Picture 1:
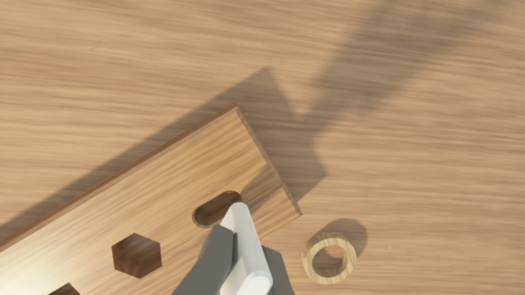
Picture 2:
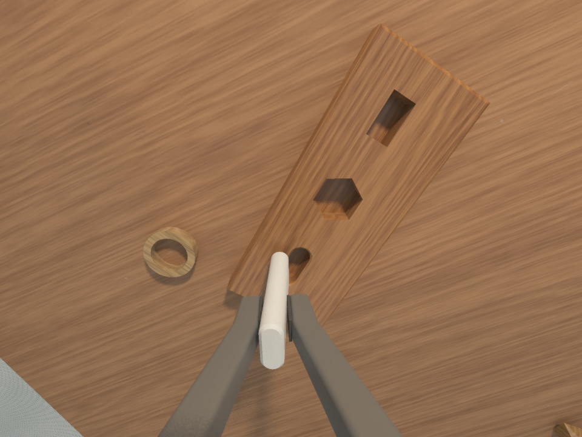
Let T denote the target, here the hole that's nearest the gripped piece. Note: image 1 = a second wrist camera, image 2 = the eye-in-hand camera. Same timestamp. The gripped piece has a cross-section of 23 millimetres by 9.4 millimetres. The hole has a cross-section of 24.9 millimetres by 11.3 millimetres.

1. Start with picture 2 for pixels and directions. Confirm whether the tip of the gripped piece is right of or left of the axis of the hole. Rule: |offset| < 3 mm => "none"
Left
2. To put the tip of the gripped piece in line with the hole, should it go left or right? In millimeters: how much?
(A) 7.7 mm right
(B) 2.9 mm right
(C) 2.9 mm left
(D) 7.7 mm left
A
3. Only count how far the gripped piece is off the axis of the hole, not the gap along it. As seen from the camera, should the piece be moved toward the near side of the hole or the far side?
far
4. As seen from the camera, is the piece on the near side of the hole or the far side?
near
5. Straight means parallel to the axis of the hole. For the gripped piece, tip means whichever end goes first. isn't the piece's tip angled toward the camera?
yes
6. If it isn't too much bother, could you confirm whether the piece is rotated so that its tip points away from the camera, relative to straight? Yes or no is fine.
No
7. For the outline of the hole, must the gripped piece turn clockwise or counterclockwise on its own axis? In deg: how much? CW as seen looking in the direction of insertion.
Clockwise, 30°
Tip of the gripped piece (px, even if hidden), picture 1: [231, 222]
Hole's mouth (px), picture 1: [218, 209]
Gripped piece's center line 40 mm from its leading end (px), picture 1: [242, 275]
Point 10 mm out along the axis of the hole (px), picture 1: [218, 219]
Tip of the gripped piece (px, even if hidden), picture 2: [280, 269]
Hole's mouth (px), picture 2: [294, 267]
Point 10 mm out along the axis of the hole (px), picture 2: [294, 276]
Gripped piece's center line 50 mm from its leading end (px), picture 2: [272, 340]
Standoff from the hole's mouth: 4.3 mm
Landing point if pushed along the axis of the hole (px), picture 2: [280, 265]
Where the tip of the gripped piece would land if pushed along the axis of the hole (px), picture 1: [231, 218]
